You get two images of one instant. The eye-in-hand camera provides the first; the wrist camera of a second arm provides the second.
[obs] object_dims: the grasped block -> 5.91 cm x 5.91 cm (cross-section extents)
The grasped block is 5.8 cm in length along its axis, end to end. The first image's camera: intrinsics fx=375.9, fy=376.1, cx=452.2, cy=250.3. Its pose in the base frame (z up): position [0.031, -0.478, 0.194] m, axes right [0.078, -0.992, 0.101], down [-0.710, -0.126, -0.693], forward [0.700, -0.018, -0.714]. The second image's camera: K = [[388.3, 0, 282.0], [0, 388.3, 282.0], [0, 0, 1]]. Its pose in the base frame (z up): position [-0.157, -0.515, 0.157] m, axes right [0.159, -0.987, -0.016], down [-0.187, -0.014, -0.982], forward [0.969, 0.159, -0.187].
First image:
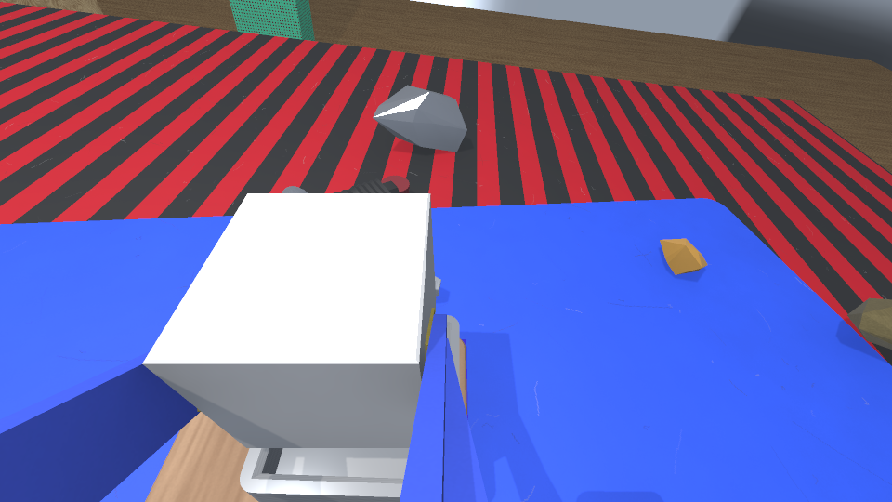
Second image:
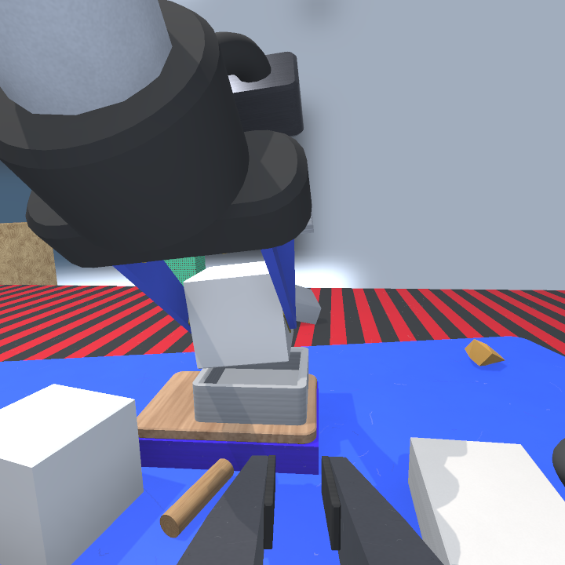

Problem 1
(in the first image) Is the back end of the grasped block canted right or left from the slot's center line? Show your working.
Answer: Lower end at [355, 363]
50 mm back along its center line: [322, 278]
If it were straight, that would be at [340, 278]
The difference has a component of 18.1 px left
At about 3.74 px/mm, that's 18.1 / 3.74 = 4.8 mm
Its back end leans asin(4.8 / 50) = 6° that way, so its lower end points right
So: Left
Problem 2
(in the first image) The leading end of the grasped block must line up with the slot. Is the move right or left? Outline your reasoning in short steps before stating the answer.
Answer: Lower end at [355, 363], slot at [367, 387]
Gap along the axis ≈ 9.1 mm
Pushed straight in, it lands at [357, 374]
Its miss has a component of 8.5 px left
Scale that way ≈ 2.68 px/mm
Offset = 8.5 / 2.68 = 3.2 mm
So: Right
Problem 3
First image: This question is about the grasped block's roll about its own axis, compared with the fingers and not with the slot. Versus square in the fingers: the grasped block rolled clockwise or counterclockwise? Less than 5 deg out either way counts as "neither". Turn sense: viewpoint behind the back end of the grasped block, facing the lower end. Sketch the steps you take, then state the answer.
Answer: Across its lower end, its midline runs from [278, 363] to [431, 363]
Square in the fingers, that would run from [278, 363] to [431, 363]
So it's rolled about 0°
So: neither
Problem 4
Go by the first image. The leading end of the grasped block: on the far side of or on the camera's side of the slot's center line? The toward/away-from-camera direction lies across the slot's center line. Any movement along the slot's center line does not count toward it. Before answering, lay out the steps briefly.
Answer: The first image: lower end at [355, 363], slot at [367, 387]
The second image: lower end at [250, 349], slot at [256, 364]
Let g be the gap along the axis, d the offset away from the first image's camera, and s the offset to the right in the first image
s ≈ -3.2 mm
In the first image it looks 9.4 mm out along the axis: 0.42 g + 0.91 d + 0.02 s = 9.4
In the second image it looks 10.6 mm out along the axis: 0.92 g + 0.38 d + 0.06 s = 10.6
Solving: g = 9.2 mm, d = 6.2 mm
So: Far side
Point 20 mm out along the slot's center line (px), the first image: [364, 362]
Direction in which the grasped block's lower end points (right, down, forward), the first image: [0.00, 0.69, 0.72]
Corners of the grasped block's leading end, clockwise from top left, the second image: [220, 339], [292, 332], [287, 361], [199, 368]
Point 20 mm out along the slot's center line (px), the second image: [255, 336]
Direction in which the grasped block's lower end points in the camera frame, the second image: [0.12, 0.98, 0.18]
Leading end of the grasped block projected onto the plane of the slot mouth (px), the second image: [250, 361]
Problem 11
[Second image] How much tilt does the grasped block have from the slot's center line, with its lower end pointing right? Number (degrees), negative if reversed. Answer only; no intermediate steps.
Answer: 6
